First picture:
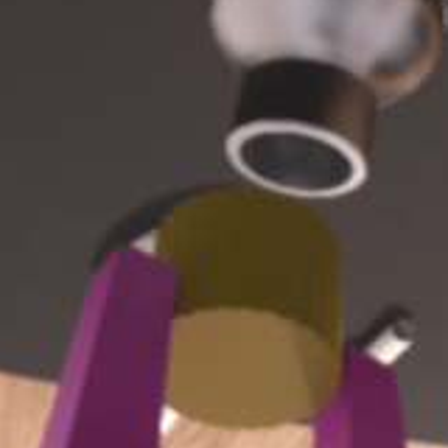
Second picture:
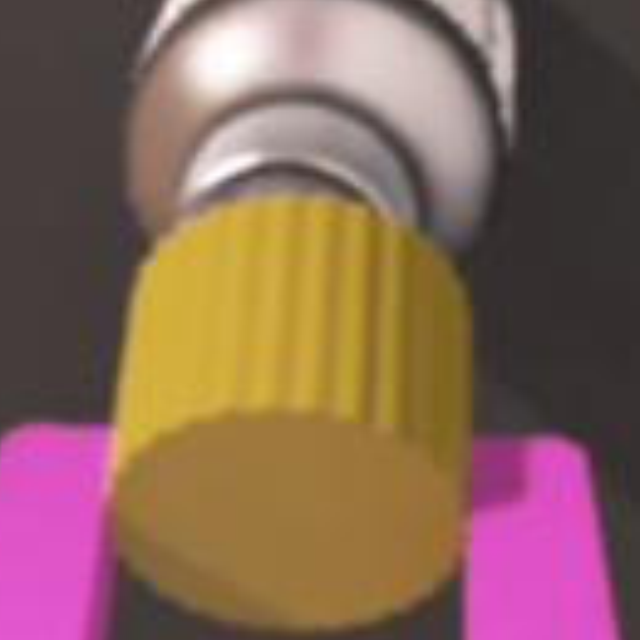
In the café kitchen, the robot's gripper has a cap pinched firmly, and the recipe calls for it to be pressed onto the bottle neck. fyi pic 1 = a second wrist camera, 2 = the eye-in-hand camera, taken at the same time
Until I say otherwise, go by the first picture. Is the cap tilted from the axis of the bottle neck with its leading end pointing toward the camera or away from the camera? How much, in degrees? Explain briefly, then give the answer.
If it were straight, the cap would be seen about 66° from end-on
It's seen about 48° from end-on
Its rear end leans 66 - 48 = 18° toward the camera, so its leading end points away from the camera
Answer: Away, 18 degrees
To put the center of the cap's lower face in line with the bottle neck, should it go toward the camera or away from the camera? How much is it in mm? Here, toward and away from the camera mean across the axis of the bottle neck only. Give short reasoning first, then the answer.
The first picture: leading end at x=247, y=254, bottle neck at x=296, y=162
The second picture: leading end at x=301, y=315, bottle neck at x=285, y=266
Let g be the gap along the axis, d the offset away from the first picture's camera, and s the offset to the right in the first picture
s ≈ -3.3 mm
In the first picture it looks 11.7 mm out along the axis: 0.88 g + 0.48 d + 0.01 s = 11.7
In the second picture it looks 2.8 mm out along the axis: 0.45 g - 0.7 d + 0.56 s = 2.8
Solving: g = 12.6 mm, d = 1.4 mm
Answer: Toward, 1.4 mm
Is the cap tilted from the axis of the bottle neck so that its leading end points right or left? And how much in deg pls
Left, 6 degrees
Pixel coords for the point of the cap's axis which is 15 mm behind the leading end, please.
x=239, y=355
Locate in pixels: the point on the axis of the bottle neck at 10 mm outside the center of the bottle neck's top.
x=280, y=235
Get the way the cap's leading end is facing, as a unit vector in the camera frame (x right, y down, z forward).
[0.02, -0.67, 0.74]
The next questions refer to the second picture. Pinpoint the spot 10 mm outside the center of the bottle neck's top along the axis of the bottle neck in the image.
x=269, y=331
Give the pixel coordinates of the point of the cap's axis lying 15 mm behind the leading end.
x=288, y=493
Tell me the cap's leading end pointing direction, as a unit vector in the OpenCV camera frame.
[0.02, -0.67, 0.74]
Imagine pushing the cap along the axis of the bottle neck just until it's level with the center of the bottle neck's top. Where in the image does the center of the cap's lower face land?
x=319, y=233
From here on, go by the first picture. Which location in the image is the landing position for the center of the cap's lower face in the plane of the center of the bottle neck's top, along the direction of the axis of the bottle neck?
x=268, y=161
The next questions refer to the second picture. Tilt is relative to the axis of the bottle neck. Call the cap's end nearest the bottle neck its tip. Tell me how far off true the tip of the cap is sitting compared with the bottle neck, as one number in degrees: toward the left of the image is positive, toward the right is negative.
6°
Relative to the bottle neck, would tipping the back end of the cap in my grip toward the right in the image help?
No
